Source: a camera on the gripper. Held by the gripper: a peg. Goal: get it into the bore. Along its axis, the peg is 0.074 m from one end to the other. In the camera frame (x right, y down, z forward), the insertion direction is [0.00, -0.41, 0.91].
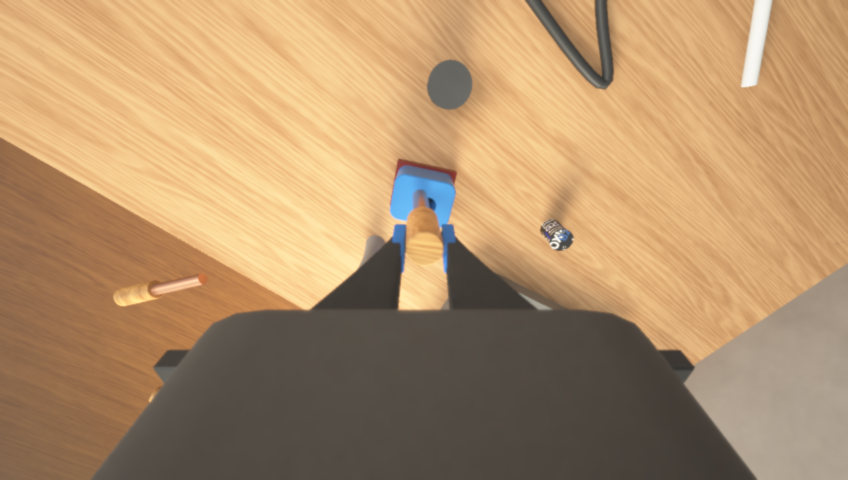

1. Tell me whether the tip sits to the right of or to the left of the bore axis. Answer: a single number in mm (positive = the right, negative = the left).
-4.6
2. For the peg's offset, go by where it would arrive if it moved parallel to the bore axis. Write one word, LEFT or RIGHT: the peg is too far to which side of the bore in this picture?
LEFT
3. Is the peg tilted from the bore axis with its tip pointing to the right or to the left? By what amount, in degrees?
left, 2 deg
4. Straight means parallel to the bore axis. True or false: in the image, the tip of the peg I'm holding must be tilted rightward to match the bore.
True
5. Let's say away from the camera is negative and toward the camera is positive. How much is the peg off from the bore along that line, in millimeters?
+7.2 mm
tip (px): [420, 196]
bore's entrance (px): [427, 205]
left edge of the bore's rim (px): [418, 205]
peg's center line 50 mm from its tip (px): [422, 227]
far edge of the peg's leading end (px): [420, 203]
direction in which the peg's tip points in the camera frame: [-0.04, -0.41, 0.91]
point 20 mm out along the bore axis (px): [427, 216]
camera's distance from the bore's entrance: 19.8 cm
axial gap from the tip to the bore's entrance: 3.9 mm
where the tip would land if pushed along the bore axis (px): [420, 194]
